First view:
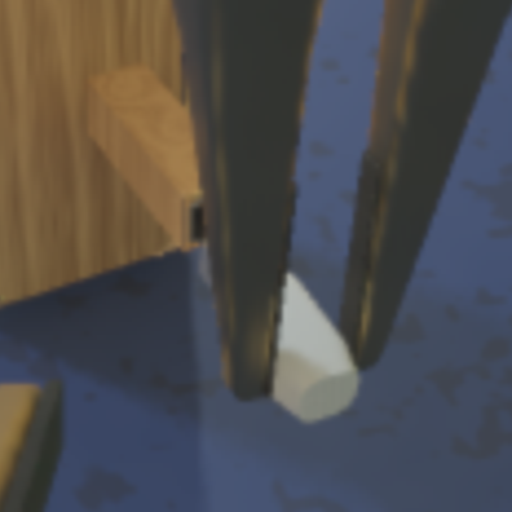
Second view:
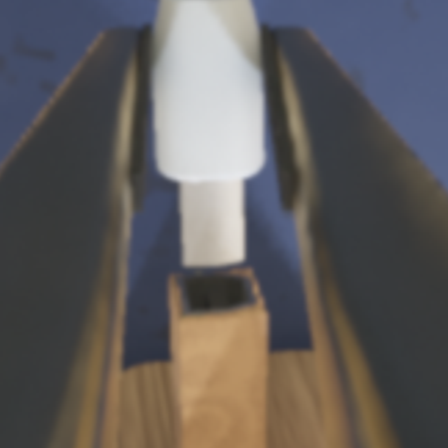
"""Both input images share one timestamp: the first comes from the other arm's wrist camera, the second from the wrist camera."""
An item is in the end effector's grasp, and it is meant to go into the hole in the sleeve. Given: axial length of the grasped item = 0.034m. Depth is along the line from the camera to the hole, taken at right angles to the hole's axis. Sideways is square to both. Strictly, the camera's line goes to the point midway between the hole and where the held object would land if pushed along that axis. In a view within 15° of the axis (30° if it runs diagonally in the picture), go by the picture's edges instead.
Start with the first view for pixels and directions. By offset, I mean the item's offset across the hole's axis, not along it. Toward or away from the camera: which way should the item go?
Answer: Toward the camera
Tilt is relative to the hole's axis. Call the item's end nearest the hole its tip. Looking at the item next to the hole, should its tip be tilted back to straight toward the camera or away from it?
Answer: Its tip should be tilted back away from the camera.
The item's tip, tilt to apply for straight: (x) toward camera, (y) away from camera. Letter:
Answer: y
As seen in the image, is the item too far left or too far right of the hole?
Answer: Too far left
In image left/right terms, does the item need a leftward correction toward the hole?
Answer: No
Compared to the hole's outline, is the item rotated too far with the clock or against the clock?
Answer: with
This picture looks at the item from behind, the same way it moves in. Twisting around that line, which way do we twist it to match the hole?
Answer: Counterclockwise.
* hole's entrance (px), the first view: (213, 215)
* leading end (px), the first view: (220, 251)
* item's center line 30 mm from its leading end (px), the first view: (315, 379)
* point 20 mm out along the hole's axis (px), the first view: (275, 290)
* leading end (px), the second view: (213, 253)
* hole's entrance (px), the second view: (216, 292)
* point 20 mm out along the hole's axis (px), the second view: (215, 146)
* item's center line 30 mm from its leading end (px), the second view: (205, 22)
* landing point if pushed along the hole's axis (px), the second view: (213, 272)
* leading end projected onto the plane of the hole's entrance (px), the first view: (211, 240)
